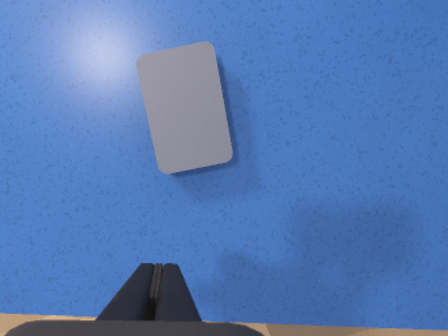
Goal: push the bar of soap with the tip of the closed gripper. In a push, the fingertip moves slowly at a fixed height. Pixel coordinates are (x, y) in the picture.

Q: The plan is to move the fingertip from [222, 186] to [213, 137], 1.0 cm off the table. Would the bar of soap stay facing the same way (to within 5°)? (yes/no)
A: no
